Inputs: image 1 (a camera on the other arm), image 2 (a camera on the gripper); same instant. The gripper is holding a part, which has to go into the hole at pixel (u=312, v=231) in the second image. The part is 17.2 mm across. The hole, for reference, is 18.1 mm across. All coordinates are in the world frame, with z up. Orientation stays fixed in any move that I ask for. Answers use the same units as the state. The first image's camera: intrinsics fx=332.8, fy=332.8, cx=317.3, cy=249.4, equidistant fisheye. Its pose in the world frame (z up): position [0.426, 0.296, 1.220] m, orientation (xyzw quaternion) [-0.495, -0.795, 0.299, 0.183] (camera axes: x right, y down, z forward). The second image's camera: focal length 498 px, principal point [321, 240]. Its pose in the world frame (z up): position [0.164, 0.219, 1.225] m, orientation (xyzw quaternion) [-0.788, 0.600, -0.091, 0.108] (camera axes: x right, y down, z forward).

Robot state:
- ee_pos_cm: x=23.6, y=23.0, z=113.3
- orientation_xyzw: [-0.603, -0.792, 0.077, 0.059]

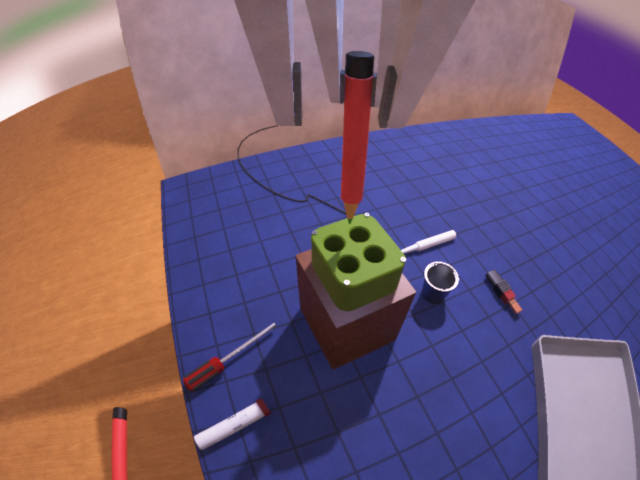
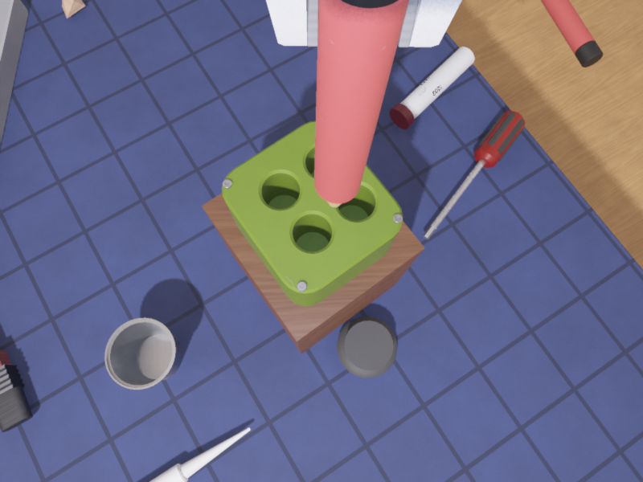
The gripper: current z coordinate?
113.3
